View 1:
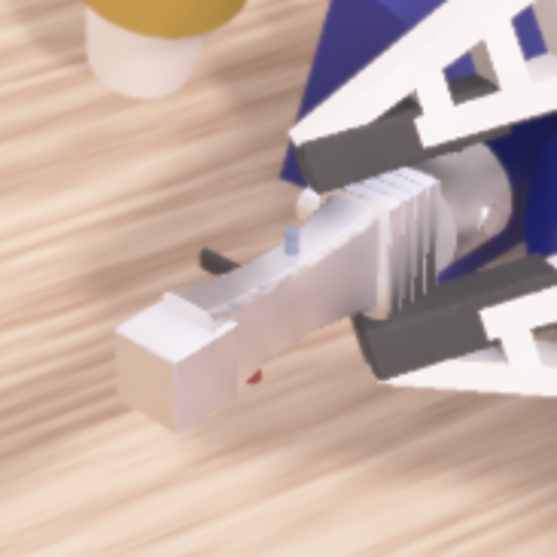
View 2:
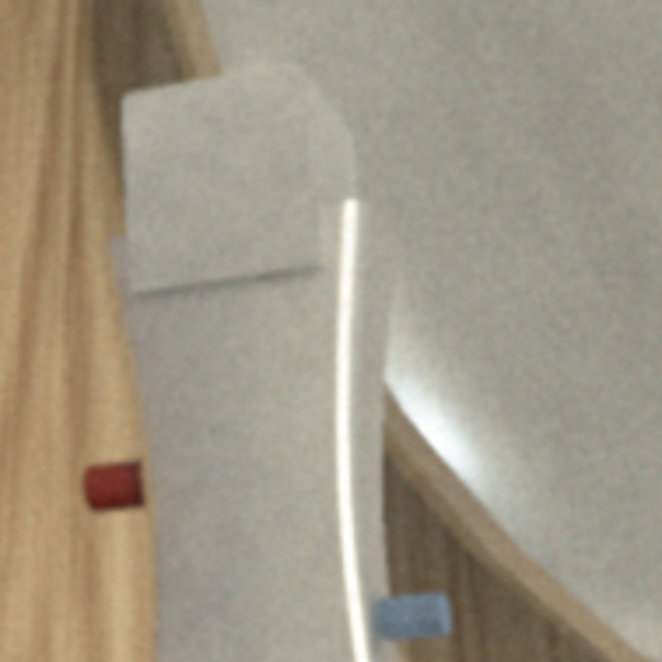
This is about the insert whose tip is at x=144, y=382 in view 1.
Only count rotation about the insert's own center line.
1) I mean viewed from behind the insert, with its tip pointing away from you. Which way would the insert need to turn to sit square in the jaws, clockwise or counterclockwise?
clockwise
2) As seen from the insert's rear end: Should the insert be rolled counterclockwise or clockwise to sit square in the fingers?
clockwise
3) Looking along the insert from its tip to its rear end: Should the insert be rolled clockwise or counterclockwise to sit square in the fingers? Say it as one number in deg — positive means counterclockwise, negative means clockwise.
24
